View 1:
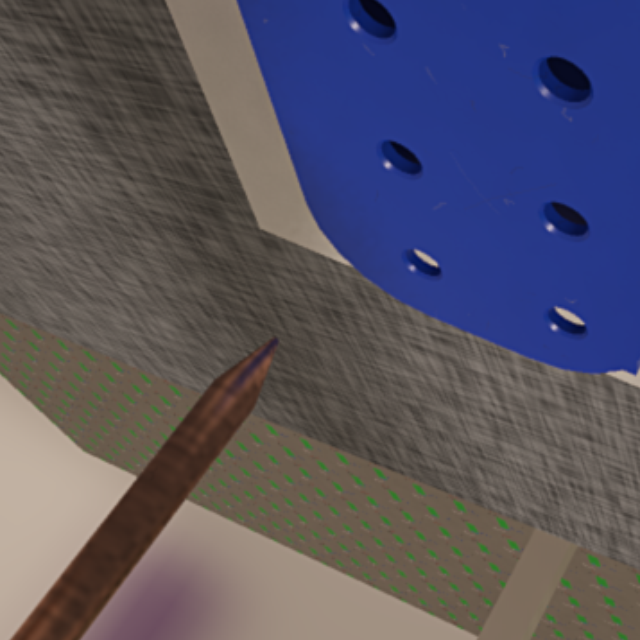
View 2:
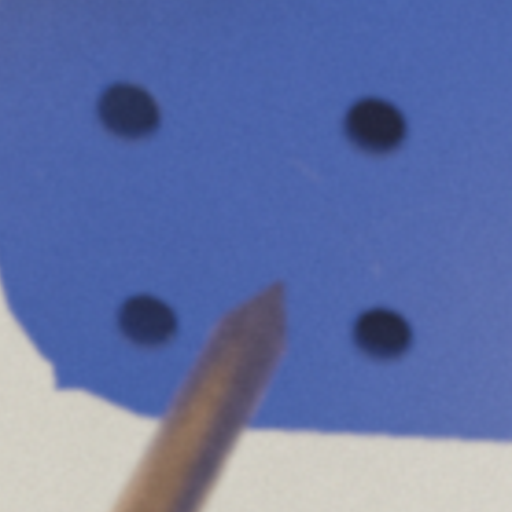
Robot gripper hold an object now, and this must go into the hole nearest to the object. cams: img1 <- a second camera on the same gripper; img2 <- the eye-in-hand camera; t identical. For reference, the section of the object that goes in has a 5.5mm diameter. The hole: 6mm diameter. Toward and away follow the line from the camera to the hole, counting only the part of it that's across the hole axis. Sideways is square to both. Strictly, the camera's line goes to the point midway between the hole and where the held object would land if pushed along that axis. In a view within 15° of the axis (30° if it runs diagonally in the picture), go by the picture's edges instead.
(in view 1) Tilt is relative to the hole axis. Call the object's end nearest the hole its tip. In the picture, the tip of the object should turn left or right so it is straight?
left

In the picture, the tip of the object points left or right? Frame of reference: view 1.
right

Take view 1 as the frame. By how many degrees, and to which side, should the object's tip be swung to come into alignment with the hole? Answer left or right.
1.6 degrees, left

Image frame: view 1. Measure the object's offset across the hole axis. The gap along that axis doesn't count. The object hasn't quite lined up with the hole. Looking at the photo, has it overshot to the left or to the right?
It has overshot to the right.

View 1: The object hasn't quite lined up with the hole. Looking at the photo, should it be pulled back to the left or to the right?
It should be pulled back to the left.

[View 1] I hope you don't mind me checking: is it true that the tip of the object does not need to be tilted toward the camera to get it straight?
No

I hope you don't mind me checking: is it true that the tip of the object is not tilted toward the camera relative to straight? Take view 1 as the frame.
Yes

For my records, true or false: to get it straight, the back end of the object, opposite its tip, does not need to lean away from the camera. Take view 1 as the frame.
False
